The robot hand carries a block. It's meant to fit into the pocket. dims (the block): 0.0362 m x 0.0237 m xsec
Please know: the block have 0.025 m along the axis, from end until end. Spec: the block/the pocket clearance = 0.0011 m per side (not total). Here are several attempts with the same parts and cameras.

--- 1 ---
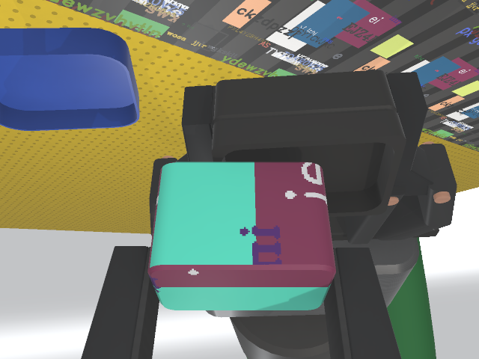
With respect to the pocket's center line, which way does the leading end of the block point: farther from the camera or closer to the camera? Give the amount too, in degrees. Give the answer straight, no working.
Closer, 4°

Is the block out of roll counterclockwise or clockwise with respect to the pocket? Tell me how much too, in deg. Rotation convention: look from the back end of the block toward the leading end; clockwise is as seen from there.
Clockwise, 5°

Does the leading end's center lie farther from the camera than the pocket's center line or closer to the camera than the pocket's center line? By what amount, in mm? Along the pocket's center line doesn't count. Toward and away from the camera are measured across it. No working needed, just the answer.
Farther, 0.1 mm

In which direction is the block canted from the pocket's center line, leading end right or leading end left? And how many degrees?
0°

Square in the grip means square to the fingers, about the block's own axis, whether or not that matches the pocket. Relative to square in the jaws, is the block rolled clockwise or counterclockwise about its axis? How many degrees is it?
0°
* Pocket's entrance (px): (305, 183)
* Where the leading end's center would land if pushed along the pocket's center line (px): (241, 186)
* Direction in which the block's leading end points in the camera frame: [0.00, -0.82, 0.58]
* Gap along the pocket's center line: 1.0 mm

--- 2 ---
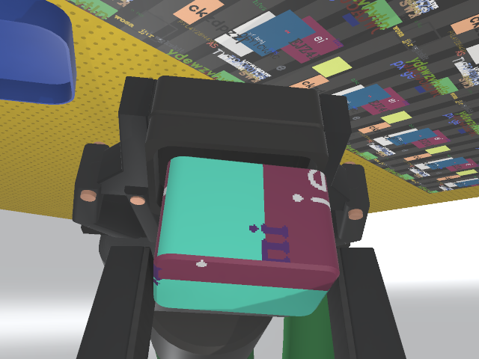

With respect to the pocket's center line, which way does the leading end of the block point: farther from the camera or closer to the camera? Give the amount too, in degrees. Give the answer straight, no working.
0°

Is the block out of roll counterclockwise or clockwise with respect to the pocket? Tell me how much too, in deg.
Clockwise, 2°

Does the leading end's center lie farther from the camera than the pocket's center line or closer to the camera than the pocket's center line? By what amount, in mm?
Closer, 1.3 mm

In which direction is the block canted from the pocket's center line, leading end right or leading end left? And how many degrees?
0°

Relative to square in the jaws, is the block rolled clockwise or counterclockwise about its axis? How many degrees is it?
Clockwise, 8°
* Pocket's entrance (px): (232, 186)
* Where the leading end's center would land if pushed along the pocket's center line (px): (242, 183)
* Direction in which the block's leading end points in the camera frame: [0.01, -0.78, 0.63]
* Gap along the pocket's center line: 2.9 mm

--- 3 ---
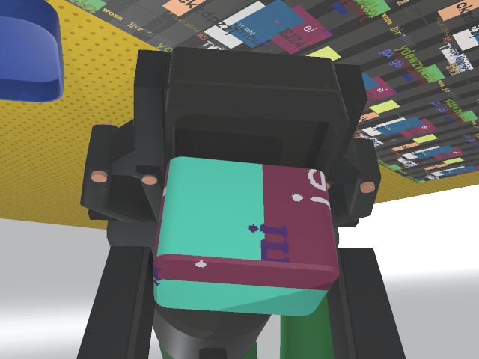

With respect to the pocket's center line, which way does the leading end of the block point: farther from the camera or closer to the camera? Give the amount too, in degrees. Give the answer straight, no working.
0°

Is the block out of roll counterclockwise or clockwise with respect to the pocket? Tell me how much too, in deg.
Clockwise, 1°

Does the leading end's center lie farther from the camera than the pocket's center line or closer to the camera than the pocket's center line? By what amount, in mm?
Farther, 3.8 mm

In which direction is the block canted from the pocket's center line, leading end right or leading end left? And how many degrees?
Right, 3°

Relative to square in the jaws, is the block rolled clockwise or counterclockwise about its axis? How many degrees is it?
Clockwise, 8°
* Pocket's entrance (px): (251, 156)
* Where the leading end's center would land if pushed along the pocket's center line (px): (241, 167)
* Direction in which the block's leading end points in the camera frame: [0.01, -0.78, 0.63]
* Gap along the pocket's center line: 8.0 mm

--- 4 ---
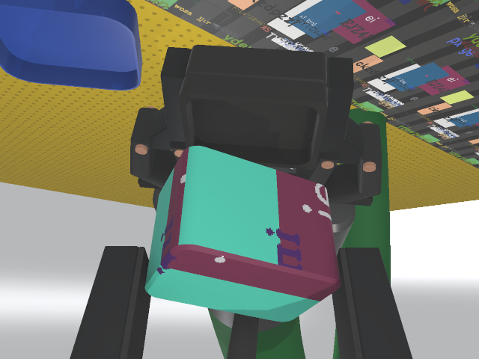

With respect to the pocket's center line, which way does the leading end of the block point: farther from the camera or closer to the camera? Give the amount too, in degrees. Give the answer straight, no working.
Farther, 2°

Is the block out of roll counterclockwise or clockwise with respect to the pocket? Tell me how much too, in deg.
Clockwise, 25°

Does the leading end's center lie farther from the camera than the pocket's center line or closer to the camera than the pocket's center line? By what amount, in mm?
Closer, 11.0 mm

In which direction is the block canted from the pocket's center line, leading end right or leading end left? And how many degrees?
Left, 5°

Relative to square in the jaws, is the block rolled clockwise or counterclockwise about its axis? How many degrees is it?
Clockwise, 25°
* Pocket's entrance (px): (251, 134)
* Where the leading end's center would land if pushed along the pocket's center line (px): (252, 107)
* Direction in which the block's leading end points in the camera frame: [0.01, -0.78, 0.63]
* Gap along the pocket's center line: 29.8 mm

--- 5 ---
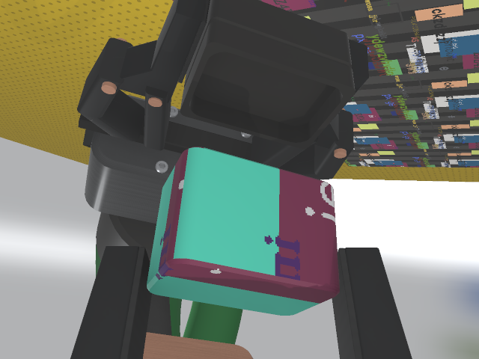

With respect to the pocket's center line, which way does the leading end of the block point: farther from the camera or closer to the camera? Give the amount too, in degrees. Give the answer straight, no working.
Closer, 2°

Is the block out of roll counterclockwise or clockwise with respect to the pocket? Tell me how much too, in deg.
Clockwise, 2°

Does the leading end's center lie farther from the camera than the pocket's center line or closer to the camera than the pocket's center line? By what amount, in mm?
Closer, 3.0 mm

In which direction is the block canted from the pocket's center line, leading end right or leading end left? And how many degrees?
0°

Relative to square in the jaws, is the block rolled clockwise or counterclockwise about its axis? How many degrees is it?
Clockwise, 23°
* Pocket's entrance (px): (264, 102)
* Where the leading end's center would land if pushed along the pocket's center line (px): (250, 94)
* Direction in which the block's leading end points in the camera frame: [0.05, -0.86, 0.51]
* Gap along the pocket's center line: 30.0 mm

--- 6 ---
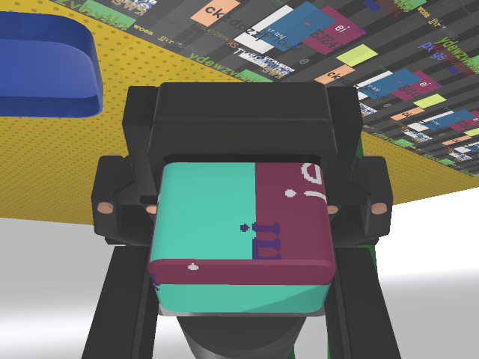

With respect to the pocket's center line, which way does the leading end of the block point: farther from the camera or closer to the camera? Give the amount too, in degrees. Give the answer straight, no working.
0°

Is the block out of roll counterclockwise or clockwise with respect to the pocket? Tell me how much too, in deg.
0°

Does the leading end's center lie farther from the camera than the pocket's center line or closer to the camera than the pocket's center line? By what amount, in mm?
Farther, 0.6 mm

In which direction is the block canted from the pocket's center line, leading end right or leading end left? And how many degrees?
0°

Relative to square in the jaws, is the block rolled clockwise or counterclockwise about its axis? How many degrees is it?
0°
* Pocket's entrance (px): (242, 189)
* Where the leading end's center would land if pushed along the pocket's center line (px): (242, 191)
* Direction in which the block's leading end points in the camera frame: [0.01, -0.78, 0.63]
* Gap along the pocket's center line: 0.5 mm

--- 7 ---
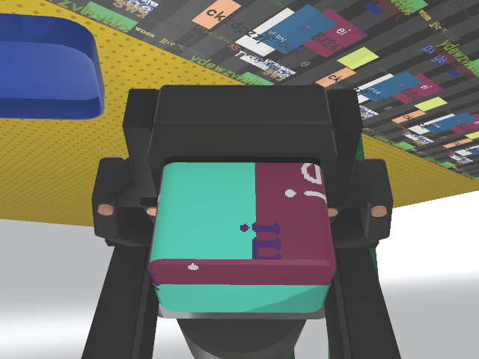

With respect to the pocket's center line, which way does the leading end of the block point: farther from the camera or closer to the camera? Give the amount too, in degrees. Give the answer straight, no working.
0°

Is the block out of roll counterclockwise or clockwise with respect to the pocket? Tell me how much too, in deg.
0°

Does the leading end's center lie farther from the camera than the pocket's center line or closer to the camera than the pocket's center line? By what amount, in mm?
0.0 mm

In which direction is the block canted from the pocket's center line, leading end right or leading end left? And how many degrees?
0°

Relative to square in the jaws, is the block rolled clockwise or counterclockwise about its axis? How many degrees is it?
0°
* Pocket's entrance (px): (242, 192)
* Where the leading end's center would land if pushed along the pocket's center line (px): (242, 192)
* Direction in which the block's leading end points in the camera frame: [0.01, -0.78, 0.63]
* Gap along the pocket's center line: 0.1 mm

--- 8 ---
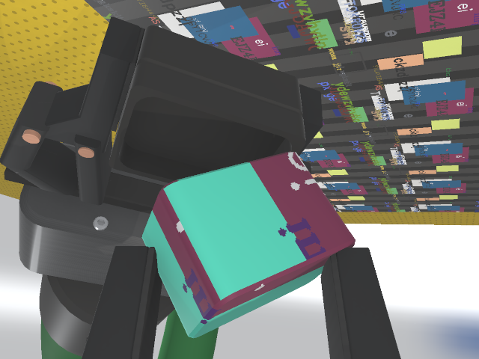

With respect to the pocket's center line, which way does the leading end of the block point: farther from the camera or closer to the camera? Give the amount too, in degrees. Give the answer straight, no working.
Closer, 11°

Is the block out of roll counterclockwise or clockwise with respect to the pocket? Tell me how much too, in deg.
Counterclockwise, 3°

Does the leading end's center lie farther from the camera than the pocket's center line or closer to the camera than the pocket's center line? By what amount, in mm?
Farther, 1.0 mm

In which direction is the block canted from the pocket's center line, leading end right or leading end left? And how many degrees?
Left, 30°

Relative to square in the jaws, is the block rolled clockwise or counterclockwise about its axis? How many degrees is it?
Clockwise, 24°
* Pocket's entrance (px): (204, 153)
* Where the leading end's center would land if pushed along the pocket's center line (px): (221, 157)
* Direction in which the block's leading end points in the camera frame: [-0.48, -0.79, 0.38]
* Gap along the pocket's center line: 10.9 mm
